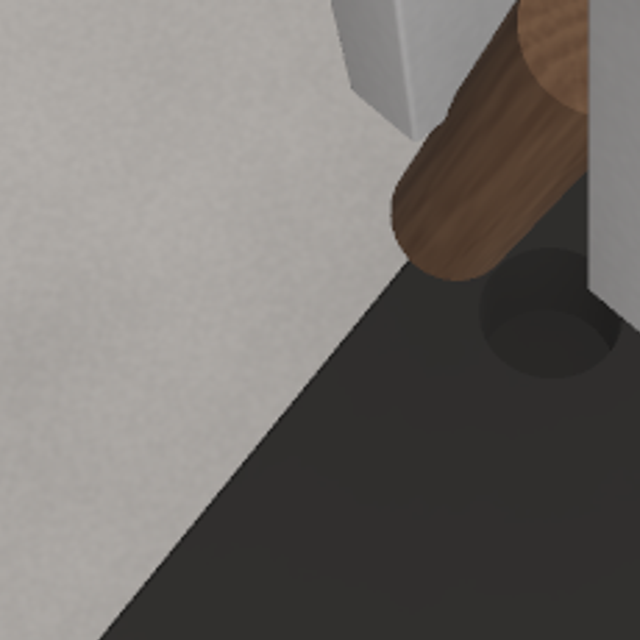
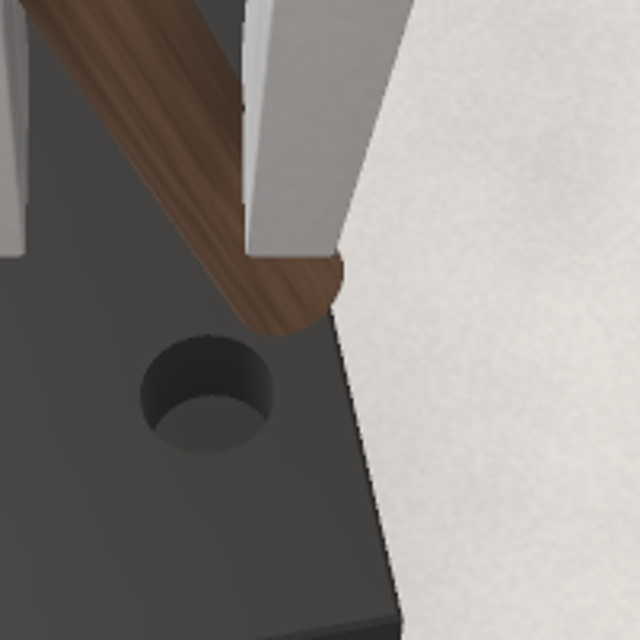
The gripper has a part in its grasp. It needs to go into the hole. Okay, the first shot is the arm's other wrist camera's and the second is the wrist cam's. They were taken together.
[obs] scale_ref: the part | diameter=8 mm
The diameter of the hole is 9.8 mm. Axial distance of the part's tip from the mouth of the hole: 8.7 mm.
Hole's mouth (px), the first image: (551, 312)
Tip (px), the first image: (452, 217)
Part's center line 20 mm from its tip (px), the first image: (529, 120)
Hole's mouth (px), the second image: (207, 394)
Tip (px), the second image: (288, 284)
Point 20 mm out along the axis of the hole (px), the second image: (193, 230)
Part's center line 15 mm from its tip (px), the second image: (203, 150)
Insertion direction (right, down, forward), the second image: [0.08, 0.32, 0.94]
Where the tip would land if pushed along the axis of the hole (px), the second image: (288, 351)
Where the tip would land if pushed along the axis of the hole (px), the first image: (454, 285)

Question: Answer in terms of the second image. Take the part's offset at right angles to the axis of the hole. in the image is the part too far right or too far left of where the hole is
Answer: too far right

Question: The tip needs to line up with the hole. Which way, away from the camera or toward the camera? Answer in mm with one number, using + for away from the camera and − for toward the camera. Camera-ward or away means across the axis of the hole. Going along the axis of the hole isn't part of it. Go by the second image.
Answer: -3.1

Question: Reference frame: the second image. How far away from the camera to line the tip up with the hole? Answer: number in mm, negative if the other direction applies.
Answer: -3.1

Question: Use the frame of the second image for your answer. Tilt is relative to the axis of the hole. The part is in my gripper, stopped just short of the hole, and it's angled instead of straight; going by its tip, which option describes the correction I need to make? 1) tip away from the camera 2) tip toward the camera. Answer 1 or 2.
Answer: 1

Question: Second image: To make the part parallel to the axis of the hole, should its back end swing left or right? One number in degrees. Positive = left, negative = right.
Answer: -20

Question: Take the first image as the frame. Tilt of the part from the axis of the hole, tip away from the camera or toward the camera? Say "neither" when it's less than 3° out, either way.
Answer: Away

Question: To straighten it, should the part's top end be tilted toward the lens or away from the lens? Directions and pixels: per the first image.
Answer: Away from the lens, 16 degrees.
